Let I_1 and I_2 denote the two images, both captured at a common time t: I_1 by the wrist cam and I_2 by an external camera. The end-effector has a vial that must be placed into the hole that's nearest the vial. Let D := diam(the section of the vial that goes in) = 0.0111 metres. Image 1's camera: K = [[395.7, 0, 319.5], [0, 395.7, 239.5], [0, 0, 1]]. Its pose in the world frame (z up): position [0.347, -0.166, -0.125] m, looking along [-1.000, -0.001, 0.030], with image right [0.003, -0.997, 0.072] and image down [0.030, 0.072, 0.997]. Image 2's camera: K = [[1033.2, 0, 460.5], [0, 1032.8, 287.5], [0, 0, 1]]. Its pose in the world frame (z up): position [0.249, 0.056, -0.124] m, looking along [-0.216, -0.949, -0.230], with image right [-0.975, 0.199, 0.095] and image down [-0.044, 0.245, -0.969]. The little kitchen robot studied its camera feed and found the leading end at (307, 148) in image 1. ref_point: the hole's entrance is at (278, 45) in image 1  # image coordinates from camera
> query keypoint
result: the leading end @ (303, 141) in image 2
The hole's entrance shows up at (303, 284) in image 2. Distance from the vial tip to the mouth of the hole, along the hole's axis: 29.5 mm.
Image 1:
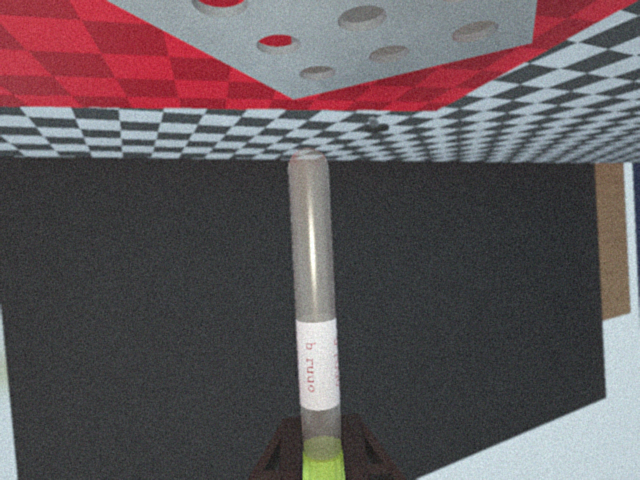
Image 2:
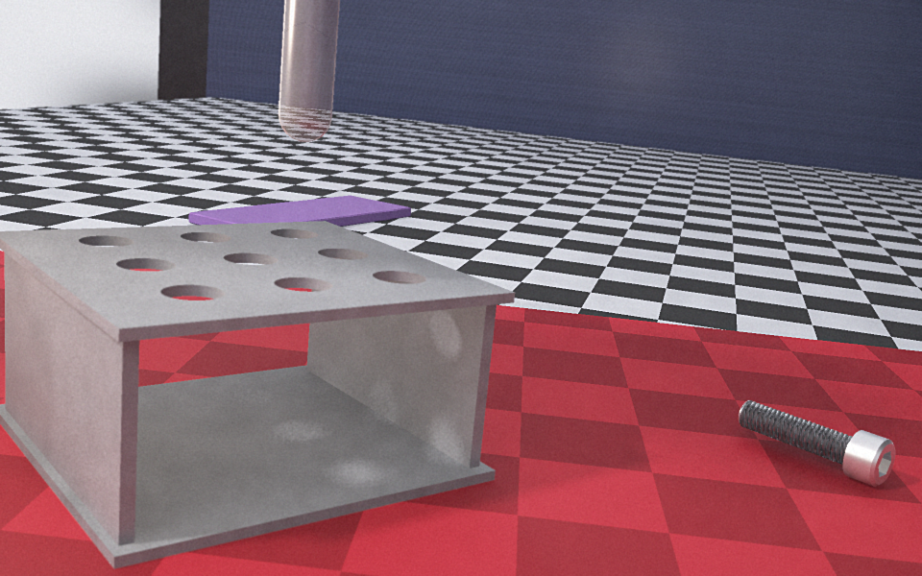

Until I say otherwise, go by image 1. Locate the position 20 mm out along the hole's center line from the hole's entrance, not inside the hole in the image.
(283, 117)
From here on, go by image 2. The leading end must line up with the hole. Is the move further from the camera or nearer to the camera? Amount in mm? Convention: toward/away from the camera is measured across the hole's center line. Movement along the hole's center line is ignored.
nearer, 5.8 mm
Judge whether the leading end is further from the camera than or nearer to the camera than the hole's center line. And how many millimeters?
further, 5.8 mm
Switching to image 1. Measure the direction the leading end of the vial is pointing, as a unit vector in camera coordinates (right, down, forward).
[-0.05, -1.00, -0.03]
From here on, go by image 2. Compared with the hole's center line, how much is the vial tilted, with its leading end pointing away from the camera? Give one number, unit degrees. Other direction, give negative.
+1.2
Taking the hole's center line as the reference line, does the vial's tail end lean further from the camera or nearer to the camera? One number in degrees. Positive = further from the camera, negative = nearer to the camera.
-1.2
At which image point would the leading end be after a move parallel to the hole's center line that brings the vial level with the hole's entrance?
(295, 277)
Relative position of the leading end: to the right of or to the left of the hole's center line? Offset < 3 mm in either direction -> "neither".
neither
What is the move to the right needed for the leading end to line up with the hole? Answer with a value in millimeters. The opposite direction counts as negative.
+1.8
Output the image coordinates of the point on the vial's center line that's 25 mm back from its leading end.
(311, 19)
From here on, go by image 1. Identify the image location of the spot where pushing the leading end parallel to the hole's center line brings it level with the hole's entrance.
(299, 41)
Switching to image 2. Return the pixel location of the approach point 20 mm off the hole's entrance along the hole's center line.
(309, 190)
